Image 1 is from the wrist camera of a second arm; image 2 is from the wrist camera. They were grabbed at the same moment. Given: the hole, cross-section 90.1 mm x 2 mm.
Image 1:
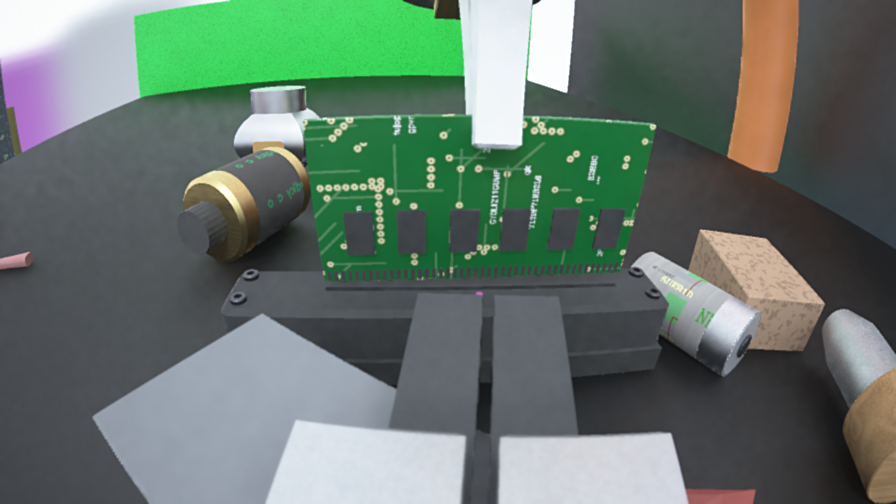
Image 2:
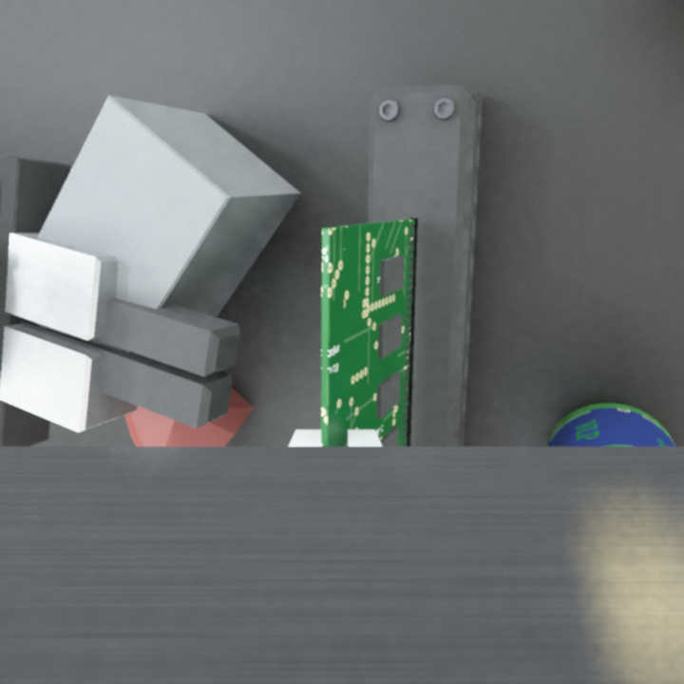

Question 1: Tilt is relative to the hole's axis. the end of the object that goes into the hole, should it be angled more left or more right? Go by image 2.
left
